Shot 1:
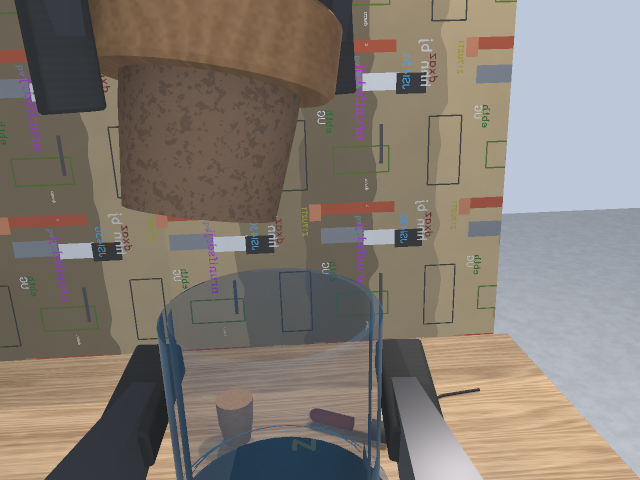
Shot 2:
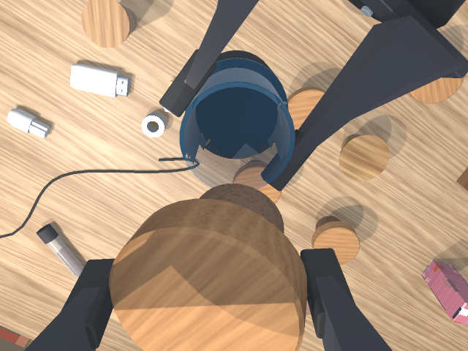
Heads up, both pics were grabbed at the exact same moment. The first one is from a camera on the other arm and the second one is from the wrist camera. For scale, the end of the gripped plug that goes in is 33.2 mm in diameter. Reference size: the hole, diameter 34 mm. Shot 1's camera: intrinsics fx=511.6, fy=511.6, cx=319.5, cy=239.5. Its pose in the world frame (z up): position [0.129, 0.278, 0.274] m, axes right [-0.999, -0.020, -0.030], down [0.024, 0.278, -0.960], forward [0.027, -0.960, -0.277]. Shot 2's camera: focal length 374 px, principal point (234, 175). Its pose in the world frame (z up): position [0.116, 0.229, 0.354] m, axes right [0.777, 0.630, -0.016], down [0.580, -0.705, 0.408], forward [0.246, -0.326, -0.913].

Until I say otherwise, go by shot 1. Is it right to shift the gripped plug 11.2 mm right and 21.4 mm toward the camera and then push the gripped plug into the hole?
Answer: No. Tilt the gripped plug's back end 10° left and 10° toward the camera, pivoting on its leading end. Then make that move, and slide it straight in.
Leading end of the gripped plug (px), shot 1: (201, 212)
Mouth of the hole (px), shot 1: (271, 307)
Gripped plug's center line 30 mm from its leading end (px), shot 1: (216, 54)
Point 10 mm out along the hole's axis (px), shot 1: (268, 251)
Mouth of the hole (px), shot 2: (237, 140)
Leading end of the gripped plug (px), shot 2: (237, 225)
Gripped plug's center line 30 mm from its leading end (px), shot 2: (210, 291)
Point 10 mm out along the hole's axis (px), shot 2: (237, 150)
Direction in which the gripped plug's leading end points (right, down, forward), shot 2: [0.23, -0.43, 0.87]
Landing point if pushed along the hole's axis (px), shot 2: (237, 208)
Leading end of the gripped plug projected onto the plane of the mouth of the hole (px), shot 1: (206, 267)
